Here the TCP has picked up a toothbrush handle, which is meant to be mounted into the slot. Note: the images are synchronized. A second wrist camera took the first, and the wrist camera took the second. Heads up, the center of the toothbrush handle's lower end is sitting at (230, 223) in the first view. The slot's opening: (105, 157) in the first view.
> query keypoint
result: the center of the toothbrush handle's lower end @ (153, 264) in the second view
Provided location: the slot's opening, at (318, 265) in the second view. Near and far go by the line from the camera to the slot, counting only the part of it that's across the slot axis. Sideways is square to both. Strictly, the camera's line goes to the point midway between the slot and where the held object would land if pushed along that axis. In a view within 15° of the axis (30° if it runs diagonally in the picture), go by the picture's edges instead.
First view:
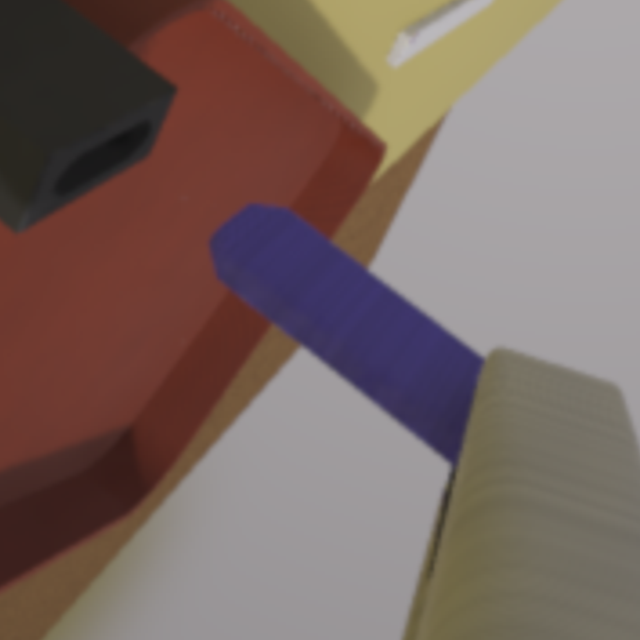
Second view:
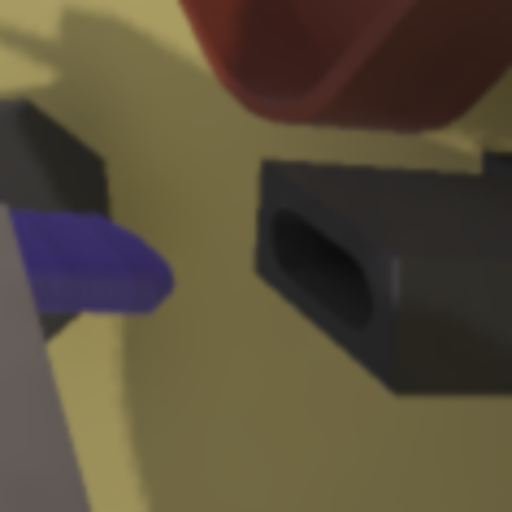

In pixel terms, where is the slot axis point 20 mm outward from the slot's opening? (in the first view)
(218, 247)

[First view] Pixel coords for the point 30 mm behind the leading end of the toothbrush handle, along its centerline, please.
(415, 367)

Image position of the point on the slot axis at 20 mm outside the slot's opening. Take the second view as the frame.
(160, 258)

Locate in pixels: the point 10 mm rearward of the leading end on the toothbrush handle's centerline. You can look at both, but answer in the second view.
(70, 260)

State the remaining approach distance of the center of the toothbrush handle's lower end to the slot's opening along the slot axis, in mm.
19.2 mm

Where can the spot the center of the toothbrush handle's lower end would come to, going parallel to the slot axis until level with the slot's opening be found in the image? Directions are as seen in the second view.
(302, 270)

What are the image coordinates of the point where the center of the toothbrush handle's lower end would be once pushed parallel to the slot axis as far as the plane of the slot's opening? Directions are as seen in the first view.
(123, 139)

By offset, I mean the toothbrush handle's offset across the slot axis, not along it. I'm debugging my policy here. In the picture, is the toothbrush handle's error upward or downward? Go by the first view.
Upward

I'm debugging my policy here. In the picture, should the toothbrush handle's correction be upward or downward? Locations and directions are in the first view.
Downward

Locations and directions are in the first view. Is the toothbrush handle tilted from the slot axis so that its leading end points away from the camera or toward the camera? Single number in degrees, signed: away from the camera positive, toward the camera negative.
0

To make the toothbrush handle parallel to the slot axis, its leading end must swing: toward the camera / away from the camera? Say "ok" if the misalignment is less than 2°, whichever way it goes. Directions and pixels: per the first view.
ok

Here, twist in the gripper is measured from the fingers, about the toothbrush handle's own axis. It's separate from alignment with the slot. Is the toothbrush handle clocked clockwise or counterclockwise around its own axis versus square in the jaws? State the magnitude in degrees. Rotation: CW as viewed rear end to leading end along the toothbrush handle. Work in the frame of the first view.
counterclockwise, 10°
